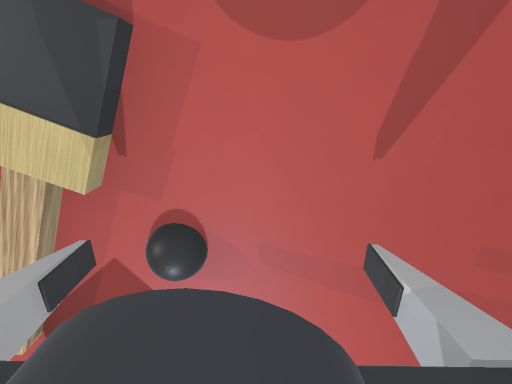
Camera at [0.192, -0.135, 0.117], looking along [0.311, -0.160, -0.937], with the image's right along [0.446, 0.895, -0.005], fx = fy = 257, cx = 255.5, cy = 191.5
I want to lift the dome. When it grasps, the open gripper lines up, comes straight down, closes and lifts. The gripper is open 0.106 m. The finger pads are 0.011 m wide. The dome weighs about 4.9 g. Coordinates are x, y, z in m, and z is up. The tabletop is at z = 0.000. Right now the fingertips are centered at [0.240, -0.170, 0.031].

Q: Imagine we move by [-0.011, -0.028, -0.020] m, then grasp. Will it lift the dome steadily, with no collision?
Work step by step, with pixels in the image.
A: Open fingertips: [56, 231] and [282, 234]
Their height above the table: 0.011 m
Way in: clear.
The fingers overlap it by 0.001 m from their tips.
They only catch its edge, so the first finger pushes it aside.
Answer: No.

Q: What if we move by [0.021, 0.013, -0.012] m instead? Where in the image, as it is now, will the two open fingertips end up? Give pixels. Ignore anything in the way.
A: [163, 261] and [397, 265]

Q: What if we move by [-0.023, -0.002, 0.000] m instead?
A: [48, 205] and [339, 209]

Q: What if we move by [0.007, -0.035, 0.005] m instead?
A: [27, 305] and [291, 308]

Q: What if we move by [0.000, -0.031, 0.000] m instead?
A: [34, 280] and [293, 284]

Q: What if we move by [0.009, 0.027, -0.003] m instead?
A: [165, 239] and [434, 243]
